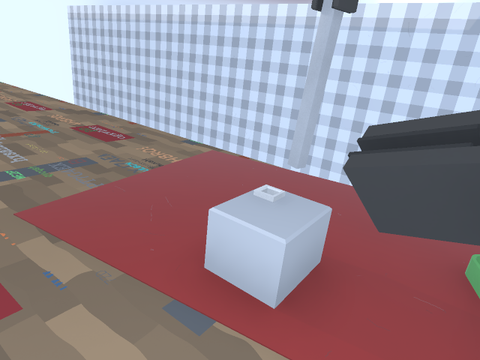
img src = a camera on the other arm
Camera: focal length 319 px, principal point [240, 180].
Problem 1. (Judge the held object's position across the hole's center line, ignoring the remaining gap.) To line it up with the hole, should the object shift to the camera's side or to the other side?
the camera's side
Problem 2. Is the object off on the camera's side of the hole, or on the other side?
the other side
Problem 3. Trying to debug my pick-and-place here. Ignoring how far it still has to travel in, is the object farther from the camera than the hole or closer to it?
Farther
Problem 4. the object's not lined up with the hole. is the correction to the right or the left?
to the left
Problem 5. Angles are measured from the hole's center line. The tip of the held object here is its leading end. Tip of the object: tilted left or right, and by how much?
Left by 3°
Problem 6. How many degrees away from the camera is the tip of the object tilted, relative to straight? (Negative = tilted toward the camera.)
3°
